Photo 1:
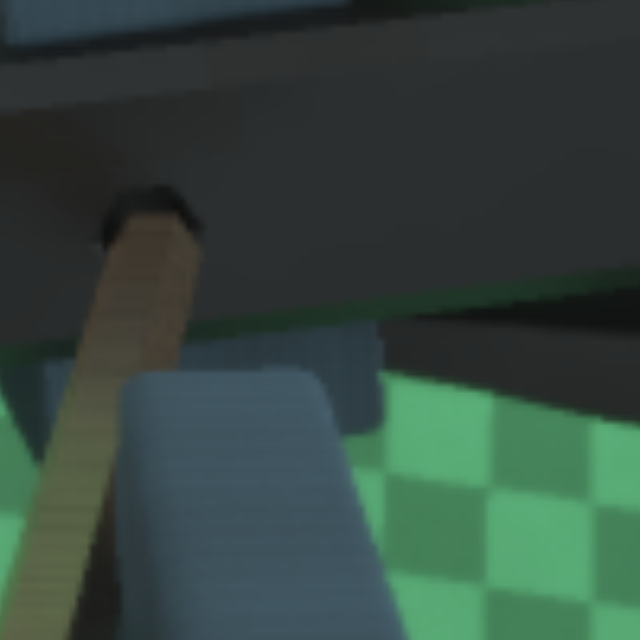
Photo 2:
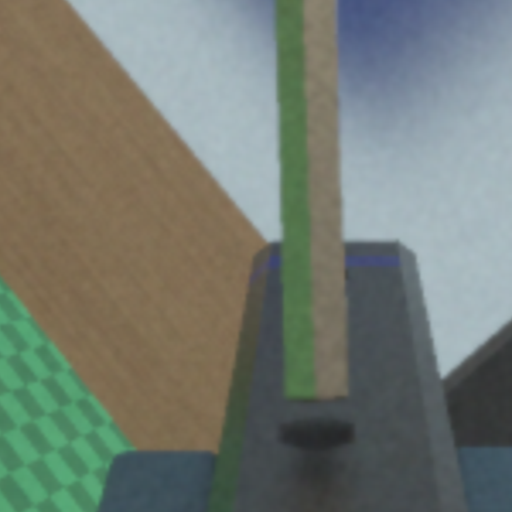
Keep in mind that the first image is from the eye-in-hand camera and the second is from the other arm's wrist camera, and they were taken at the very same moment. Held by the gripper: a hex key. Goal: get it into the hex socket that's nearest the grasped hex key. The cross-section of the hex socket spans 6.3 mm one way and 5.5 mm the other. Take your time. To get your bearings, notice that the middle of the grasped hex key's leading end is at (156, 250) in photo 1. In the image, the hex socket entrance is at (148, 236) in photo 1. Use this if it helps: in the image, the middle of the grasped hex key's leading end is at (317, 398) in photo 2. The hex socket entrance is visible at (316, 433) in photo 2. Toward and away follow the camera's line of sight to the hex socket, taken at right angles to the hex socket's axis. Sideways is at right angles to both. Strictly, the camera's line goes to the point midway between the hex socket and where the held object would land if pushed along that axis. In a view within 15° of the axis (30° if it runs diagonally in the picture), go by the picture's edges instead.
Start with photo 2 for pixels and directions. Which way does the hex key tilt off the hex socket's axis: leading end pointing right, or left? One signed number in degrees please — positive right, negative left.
1
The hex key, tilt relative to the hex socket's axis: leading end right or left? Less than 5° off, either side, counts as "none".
none
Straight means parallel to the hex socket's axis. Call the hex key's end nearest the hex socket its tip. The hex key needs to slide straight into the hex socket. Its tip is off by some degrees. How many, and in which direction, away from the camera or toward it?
16 degrees, toward the camera.
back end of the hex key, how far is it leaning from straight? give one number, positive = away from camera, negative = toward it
+16°
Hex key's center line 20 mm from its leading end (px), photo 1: (120, 383)
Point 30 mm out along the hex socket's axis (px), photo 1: (243, 419)
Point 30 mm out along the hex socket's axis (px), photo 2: (312, 73)
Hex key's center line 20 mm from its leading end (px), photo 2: (310, 154)
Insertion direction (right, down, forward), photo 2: [0.01, 0.99, 0.13]
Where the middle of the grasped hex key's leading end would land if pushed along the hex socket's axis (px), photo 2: (318, 433)
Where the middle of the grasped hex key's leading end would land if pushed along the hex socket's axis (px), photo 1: (148, 235)
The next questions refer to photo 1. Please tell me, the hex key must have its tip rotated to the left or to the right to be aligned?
To the left.
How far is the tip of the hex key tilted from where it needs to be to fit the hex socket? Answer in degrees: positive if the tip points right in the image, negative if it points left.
+15°
